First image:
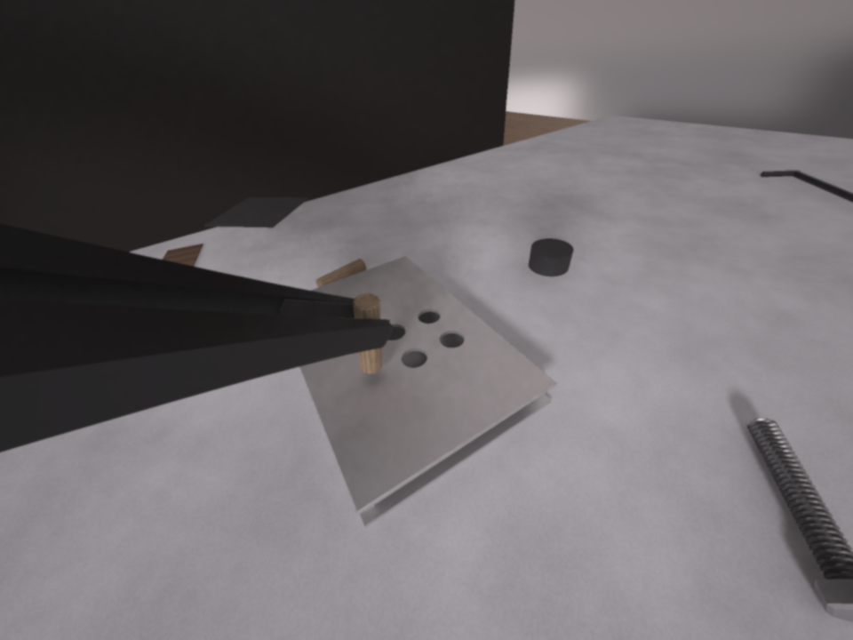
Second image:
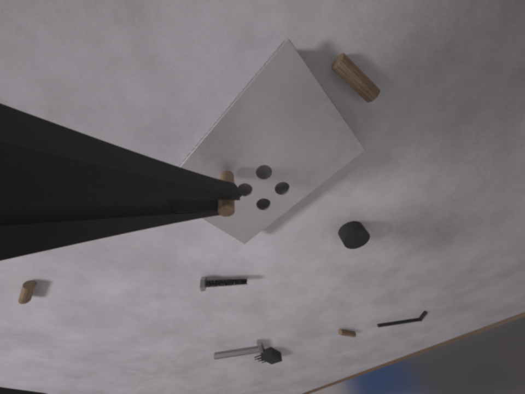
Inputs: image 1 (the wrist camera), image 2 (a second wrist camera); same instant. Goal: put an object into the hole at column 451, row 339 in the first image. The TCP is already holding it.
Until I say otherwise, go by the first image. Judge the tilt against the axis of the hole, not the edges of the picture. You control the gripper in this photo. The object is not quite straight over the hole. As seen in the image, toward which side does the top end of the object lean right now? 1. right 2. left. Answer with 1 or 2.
1
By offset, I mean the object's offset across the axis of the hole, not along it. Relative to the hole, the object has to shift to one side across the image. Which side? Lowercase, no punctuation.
right
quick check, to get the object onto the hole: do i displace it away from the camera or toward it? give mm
away from the camera, 12.8 mm
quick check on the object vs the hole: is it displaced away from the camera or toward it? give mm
toward the camera, 12.8 mm
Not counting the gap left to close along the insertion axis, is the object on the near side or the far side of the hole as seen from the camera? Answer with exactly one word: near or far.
near
